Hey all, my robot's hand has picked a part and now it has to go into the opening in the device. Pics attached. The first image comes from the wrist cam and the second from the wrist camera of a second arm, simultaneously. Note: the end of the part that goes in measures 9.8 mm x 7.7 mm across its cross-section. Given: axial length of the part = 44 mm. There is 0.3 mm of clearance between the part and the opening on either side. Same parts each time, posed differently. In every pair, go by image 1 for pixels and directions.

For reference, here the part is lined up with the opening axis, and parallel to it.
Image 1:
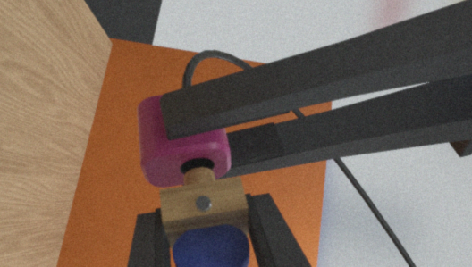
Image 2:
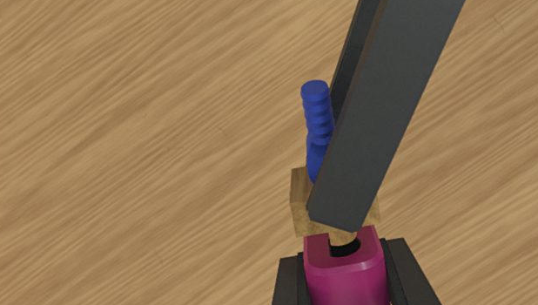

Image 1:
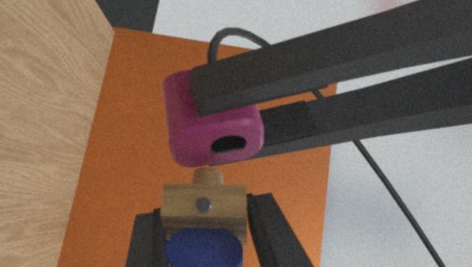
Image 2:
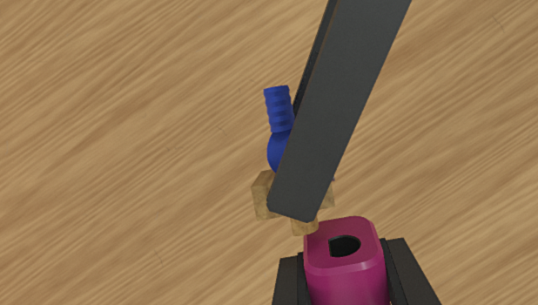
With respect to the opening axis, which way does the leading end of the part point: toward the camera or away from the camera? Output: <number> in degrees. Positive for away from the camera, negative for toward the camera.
0
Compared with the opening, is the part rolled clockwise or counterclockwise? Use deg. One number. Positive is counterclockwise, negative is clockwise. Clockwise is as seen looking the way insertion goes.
0
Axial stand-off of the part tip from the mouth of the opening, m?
0.003 m

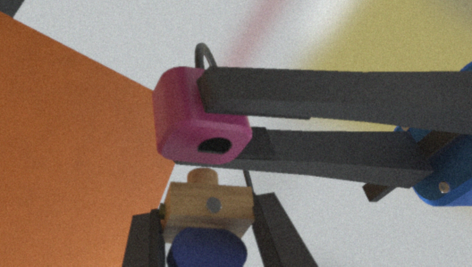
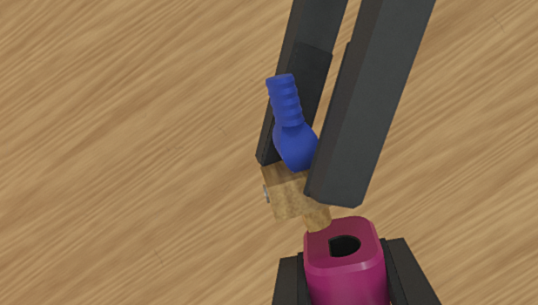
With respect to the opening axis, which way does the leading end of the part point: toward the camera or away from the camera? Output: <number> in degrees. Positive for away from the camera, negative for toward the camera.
-1
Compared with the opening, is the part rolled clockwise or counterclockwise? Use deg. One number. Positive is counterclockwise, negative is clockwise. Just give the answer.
11
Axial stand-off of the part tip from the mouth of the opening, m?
0.006 m

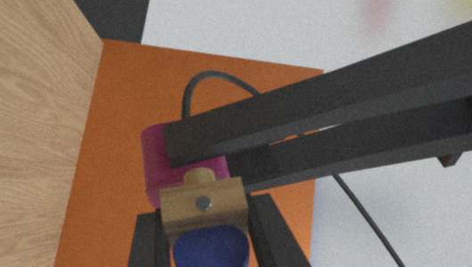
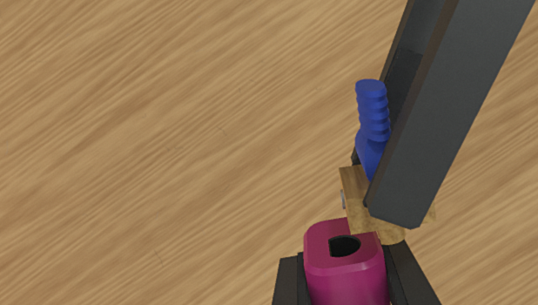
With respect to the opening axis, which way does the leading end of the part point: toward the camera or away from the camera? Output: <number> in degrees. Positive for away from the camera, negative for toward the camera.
1
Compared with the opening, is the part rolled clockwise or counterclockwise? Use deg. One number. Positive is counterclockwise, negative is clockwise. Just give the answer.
0
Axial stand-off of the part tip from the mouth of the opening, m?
0.001 m
